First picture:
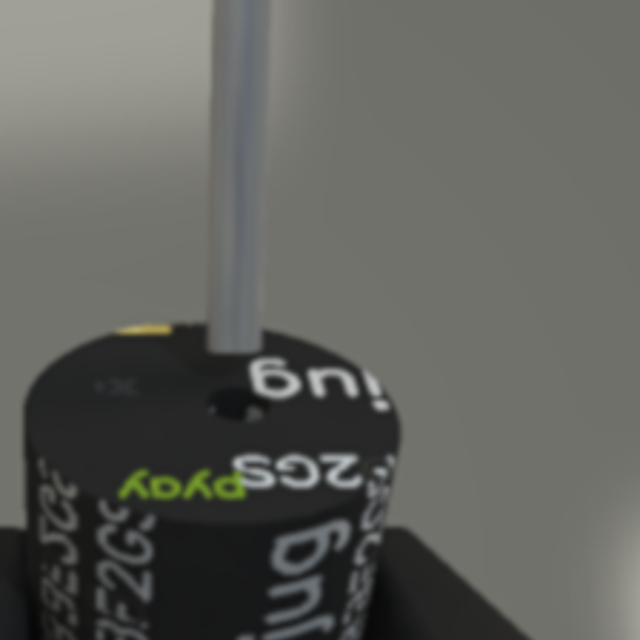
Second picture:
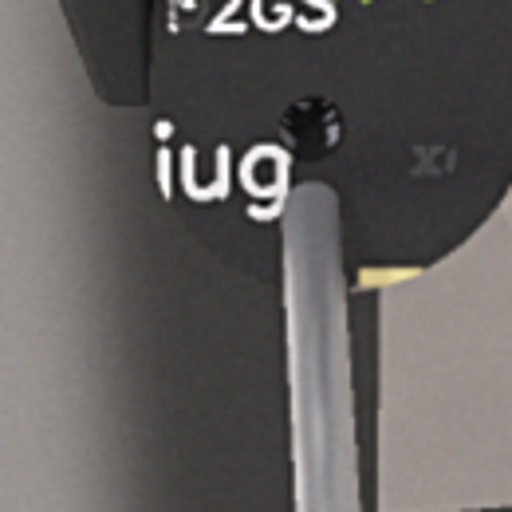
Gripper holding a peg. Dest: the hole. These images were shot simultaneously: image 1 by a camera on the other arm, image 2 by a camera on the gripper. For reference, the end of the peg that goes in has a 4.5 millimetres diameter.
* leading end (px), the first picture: (233, 349)
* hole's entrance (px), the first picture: (238, 403)
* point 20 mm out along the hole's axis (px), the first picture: (262, 162)
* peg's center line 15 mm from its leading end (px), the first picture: (238, 160)
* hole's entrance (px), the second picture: (311, 130)
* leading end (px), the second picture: (309, 204)
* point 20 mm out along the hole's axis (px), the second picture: (327, 247)
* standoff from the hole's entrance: 2.2 mm
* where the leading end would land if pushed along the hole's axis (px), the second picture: (308, 192)
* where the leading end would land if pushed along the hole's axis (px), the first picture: (231, 372)
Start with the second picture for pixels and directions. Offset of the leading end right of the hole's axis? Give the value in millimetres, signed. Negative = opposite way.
-0.8
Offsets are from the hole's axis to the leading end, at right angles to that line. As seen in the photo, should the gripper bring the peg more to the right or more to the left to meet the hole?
It should bring it more to the right.
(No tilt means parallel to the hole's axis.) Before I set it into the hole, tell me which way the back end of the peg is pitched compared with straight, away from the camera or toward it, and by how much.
Away from the camera by 21.5°
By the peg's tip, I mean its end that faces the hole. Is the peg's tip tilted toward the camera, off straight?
Yes.
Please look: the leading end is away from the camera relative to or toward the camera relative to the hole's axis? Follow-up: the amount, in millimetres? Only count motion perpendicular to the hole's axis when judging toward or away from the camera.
5.0 mm away
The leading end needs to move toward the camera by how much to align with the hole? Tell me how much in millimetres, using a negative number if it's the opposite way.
5.0
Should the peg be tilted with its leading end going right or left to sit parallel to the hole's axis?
left
